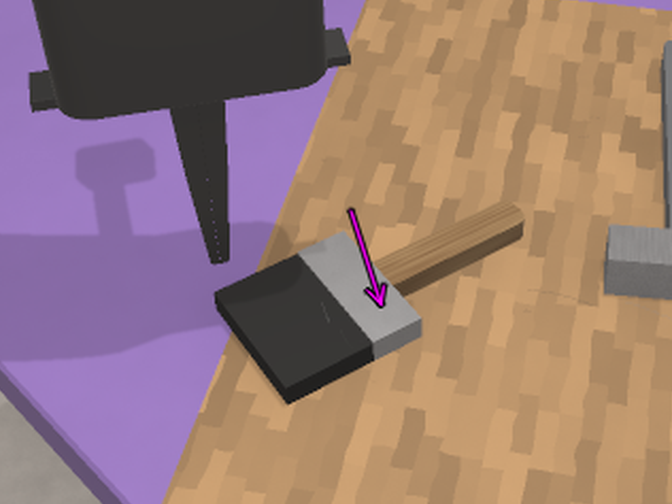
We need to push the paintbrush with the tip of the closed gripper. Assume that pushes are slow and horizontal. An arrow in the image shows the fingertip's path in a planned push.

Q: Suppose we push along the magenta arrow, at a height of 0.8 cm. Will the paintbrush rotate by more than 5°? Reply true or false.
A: true
